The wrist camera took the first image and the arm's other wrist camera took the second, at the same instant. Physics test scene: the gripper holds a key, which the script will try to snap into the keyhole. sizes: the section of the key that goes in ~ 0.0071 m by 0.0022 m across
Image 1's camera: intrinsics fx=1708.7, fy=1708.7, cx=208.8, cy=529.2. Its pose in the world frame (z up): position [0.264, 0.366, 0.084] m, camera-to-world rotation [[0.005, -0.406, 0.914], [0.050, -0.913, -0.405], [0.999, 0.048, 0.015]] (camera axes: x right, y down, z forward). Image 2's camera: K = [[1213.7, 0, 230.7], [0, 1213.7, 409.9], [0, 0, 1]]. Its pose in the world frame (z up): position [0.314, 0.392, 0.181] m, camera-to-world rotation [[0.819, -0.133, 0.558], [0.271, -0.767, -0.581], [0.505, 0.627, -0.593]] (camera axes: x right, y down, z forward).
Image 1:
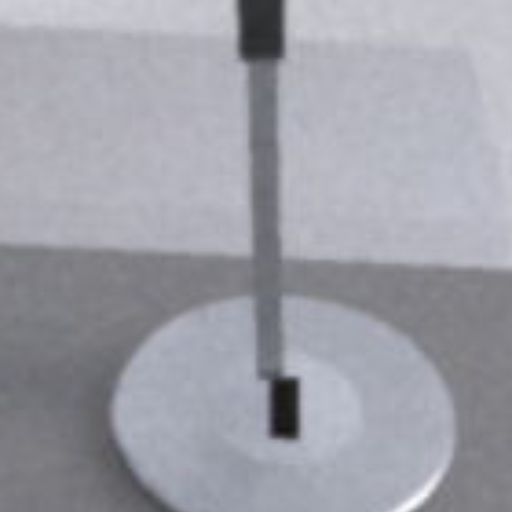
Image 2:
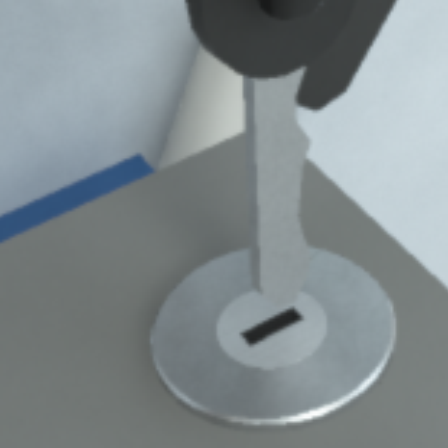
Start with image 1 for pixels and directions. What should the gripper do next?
Tilt the key's tail end 6° right and 7° towards the camera, pivoting on its tip. Move the key 1.5 mm right and 2.4 mm towards the camera. Then guide it straight in.
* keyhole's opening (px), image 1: (284, 407)
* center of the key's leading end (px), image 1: (269, 371)
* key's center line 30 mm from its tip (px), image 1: (261, 40)
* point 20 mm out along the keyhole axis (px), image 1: (304, 221)
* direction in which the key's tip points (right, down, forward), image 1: [0.04, 0.74, 0.67]
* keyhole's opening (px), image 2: (271, 326)
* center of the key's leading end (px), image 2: (282, 300)
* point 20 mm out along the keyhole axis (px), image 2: (256, 196)
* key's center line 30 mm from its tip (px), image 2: (277, 65)
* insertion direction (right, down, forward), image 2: [0.11, 0.64, 0.76]
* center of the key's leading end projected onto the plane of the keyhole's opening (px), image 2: (283, 310)
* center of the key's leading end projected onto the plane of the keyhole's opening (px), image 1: (268, 386)
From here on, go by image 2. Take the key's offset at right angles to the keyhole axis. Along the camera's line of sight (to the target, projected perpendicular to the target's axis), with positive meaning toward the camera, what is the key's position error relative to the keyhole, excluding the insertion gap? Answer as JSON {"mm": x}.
{"mm": -2.3}
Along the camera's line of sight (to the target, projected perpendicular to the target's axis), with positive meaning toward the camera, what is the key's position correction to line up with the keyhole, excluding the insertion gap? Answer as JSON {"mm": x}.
{"mm": 2.3}
